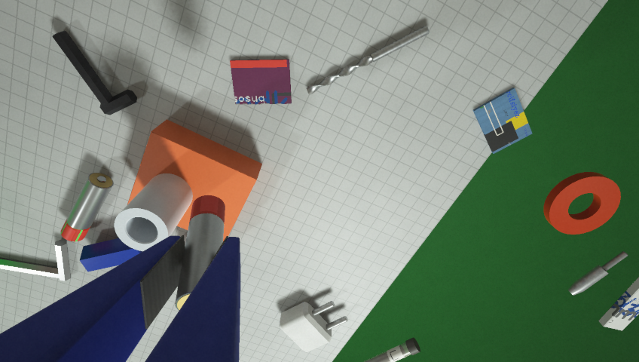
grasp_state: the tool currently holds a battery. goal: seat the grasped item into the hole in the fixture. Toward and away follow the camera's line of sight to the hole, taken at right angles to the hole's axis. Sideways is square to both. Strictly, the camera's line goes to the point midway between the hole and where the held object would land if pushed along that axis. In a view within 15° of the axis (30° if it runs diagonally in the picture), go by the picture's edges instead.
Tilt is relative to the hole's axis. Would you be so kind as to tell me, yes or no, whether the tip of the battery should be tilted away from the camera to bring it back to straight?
Yes
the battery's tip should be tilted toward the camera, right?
no
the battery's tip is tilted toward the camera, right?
yes
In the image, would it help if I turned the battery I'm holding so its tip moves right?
Yes
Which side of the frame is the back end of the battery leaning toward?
Right
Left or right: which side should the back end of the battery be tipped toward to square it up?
Left
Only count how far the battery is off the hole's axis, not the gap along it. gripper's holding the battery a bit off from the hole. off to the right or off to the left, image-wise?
to the right
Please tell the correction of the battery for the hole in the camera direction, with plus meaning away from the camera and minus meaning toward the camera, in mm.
+34.9 mm
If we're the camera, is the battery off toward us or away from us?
toward us
